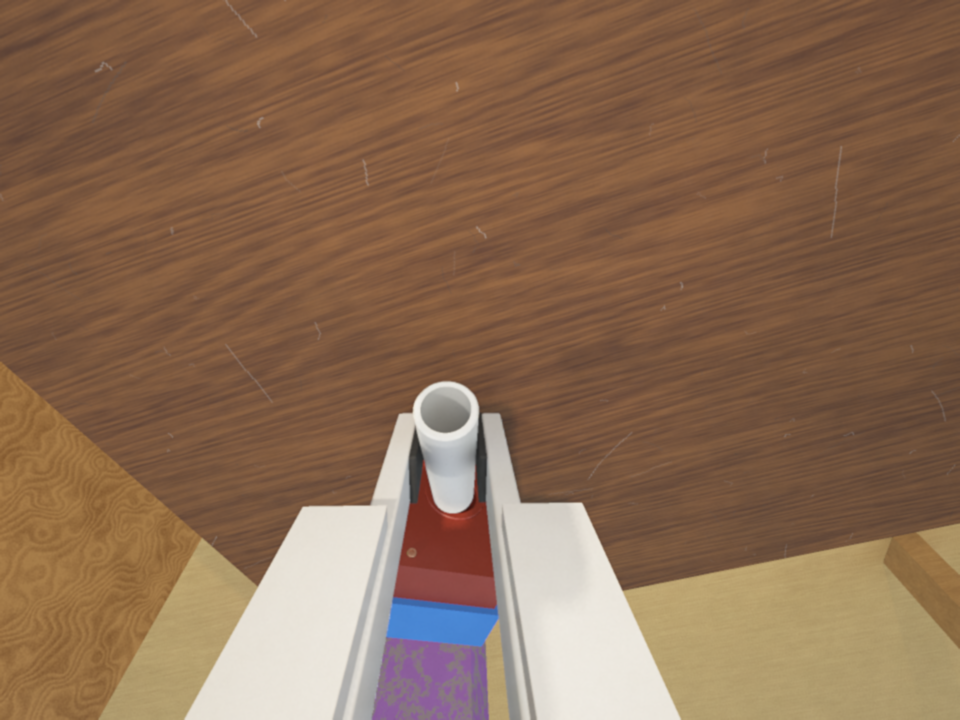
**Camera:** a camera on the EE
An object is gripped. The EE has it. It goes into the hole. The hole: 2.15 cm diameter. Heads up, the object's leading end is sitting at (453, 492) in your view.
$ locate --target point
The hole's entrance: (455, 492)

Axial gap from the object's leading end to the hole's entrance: 20.2 mm
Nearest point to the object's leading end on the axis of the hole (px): (466, 463)
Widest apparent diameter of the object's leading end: 41 px
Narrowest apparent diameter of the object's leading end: 40 px

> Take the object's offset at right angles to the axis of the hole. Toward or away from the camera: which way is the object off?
Toward the camera
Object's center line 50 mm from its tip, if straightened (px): (488, 400)
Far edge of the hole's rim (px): (461, 476)
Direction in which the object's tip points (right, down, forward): [-0.03, 0.53, 0.85]

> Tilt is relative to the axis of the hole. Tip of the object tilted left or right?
Right

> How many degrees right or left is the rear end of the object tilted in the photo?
7° left.
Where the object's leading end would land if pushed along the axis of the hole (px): (441, 522)

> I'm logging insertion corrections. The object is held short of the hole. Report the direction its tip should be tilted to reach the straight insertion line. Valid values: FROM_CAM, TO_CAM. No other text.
TO_CAM
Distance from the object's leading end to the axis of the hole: 18.3 mm
